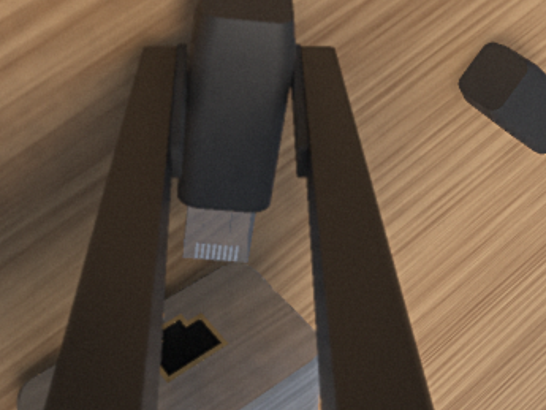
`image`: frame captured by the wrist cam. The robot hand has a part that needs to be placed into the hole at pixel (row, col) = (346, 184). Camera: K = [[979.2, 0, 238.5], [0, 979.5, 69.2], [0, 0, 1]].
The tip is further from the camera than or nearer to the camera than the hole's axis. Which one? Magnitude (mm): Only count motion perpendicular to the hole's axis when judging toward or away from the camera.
further, 6.0 mm
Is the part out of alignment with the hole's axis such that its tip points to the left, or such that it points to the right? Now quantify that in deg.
left, 7 degrees
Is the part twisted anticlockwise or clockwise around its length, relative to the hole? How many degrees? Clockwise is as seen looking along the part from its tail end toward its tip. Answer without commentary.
clockwise, 37 degrees
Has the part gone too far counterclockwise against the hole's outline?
No
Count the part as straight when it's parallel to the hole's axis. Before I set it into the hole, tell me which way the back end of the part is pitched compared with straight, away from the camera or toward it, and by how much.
Away from the camera by 5°
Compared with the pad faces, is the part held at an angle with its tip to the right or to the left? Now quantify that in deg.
left, 6 degrees
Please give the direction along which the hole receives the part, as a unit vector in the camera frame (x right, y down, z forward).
[0.00, 0.78, 0.63]
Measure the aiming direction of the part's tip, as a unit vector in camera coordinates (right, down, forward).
[-0.11, 0.83, 0.55]
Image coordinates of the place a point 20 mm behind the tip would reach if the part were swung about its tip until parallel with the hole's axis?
(213, 168)
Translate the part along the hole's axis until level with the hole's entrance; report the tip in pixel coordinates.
(217, 318)
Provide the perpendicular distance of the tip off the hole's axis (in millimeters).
8.8 mm
